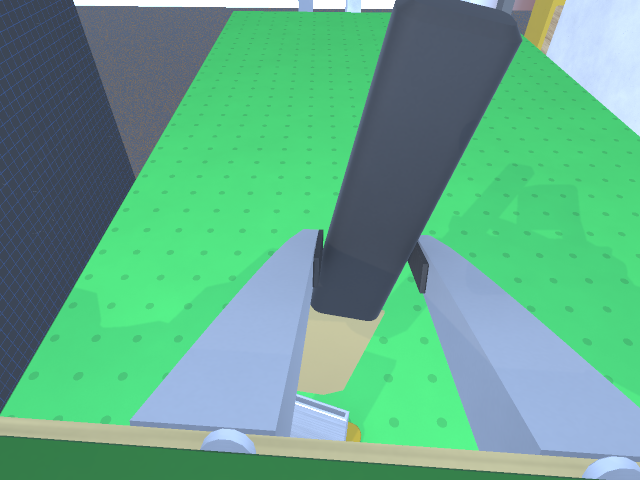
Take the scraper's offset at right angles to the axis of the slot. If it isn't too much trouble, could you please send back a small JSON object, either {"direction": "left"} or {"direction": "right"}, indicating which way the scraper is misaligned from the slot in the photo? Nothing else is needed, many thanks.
{"direction": "left"}
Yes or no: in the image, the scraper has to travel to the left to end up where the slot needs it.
No
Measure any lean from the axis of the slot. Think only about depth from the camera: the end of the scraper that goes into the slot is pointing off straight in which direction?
Away from the camera
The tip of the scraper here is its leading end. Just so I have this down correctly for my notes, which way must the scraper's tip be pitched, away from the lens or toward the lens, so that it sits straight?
Toward
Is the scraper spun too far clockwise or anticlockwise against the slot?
anticlockwise
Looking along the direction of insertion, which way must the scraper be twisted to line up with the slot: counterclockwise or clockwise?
clockwise
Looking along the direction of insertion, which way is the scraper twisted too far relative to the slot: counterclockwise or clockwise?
counterclockwise
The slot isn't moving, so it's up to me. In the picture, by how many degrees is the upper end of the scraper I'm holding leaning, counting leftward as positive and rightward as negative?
-10°
